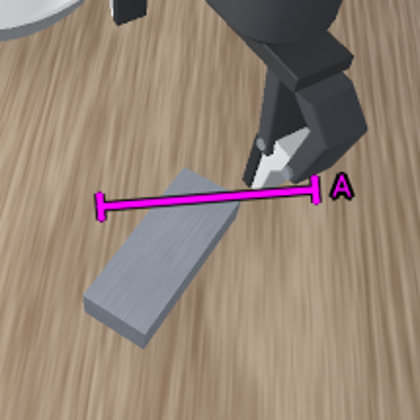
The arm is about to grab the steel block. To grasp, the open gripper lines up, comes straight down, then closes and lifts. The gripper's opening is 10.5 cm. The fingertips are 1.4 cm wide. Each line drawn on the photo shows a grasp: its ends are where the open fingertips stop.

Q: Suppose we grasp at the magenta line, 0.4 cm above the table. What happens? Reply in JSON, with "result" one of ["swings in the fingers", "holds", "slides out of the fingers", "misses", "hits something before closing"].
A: {"result": "slides out of the fingers"}
